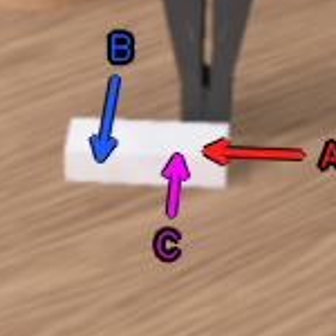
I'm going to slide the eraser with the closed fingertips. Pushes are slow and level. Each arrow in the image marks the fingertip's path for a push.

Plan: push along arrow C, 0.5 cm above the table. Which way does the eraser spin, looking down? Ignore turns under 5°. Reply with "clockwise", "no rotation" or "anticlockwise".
anticlockwise
